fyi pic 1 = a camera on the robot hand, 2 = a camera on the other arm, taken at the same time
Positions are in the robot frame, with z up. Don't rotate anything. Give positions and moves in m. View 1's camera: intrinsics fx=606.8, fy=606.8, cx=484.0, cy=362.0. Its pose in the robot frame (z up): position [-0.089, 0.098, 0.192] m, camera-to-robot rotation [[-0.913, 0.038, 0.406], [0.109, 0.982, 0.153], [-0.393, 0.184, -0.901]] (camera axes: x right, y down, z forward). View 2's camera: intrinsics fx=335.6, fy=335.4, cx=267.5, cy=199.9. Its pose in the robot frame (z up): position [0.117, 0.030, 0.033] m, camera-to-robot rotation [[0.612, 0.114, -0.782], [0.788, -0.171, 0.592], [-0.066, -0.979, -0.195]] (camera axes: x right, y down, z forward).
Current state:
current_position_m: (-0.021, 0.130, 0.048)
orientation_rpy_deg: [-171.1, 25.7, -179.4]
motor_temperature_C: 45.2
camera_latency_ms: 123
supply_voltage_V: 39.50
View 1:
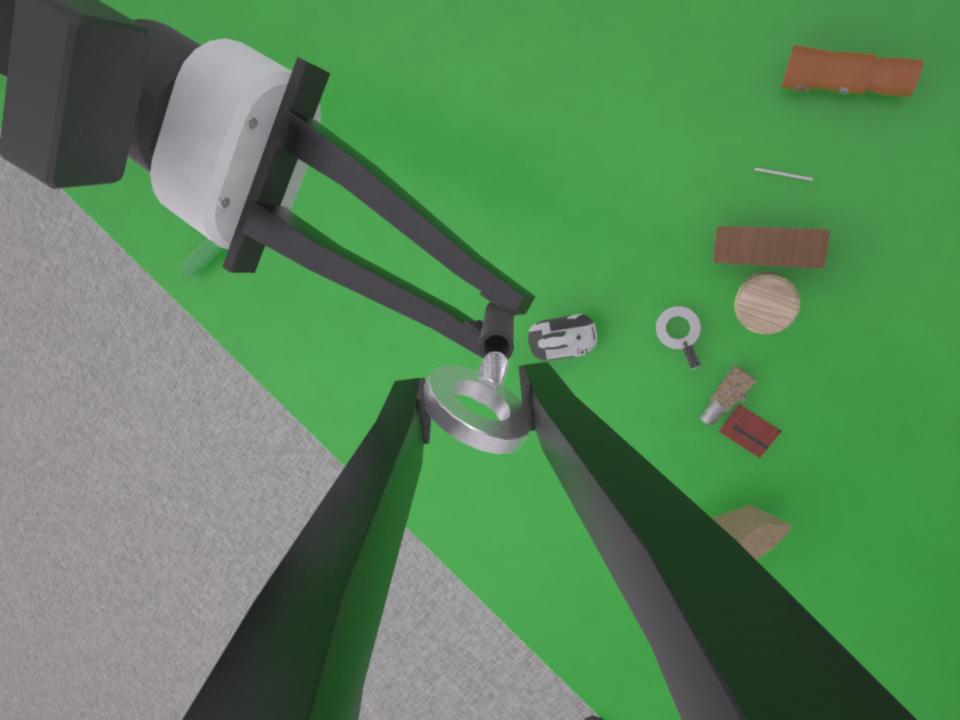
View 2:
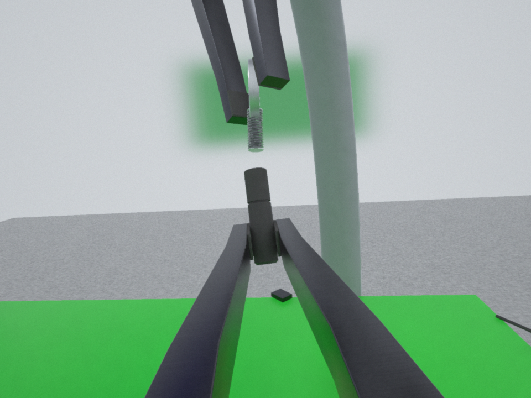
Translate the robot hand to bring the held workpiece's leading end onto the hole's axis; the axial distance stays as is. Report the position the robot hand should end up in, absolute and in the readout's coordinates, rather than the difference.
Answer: (-0.021, 0.128, 0.048)
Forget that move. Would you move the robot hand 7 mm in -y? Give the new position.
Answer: (-0.021, 0.123, 0.048)
